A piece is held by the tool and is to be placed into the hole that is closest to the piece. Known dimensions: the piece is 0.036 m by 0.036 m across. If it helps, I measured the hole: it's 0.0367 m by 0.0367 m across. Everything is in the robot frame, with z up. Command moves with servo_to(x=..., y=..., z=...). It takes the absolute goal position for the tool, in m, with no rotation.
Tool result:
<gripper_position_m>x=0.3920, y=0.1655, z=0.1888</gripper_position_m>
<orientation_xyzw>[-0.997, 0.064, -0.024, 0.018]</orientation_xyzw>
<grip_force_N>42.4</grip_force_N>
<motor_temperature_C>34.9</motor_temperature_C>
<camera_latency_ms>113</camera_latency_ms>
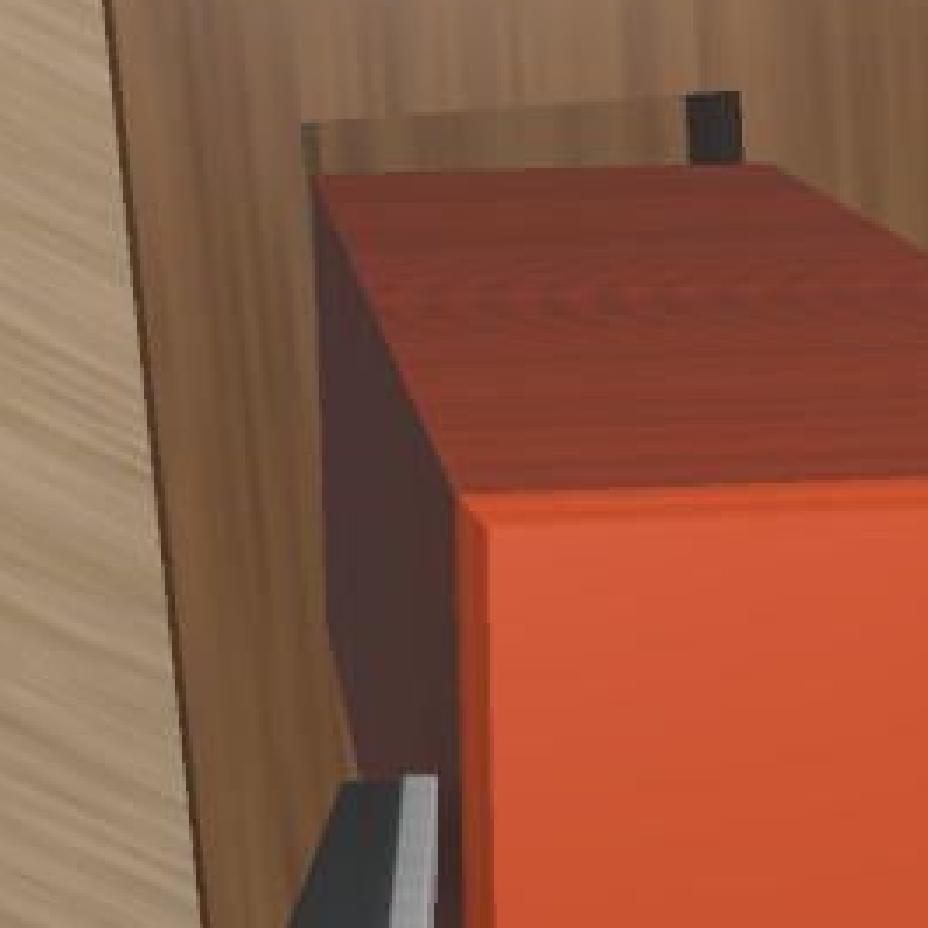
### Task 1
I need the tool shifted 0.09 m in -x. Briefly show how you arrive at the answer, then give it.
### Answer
Now at x=0.3920, y=0.1655, z=0.1888
Move by x=-0.0900, y=0.0000, z=0.0000
x: 0.3920 - 0.0900 = 0.3020
y: 0.1655 + 0.0000 = 0.1655
z: 0.1888 + 0.0000 = 0.1888
Answer: servo_to(x=0.3020, y=0.1655, z=0.1888)
